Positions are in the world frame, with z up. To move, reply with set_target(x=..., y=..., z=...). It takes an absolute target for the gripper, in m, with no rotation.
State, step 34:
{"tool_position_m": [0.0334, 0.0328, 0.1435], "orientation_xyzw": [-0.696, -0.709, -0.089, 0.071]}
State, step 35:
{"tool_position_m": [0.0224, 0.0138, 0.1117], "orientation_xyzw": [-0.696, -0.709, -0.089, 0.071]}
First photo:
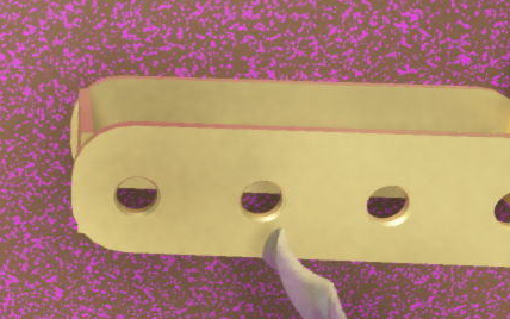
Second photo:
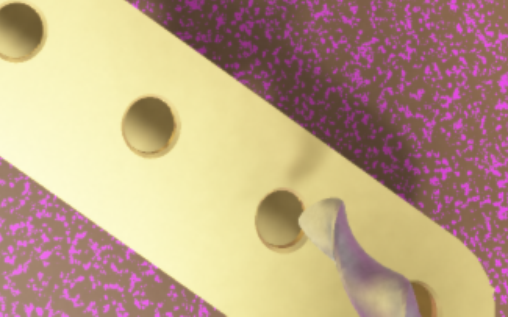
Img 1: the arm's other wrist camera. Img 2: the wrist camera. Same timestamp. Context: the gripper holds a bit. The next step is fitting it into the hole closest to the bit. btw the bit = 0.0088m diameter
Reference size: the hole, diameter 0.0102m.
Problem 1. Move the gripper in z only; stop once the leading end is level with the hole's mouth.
set_target(x=0.0224, y=0.0138, z=0.1031)
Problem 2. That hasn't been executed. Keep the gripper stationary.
set_target(x=0.0224, y=0.0138, z=0.1117)
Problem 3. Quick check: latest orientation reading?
[-0.696, -0.709, -0.089, 0.071]
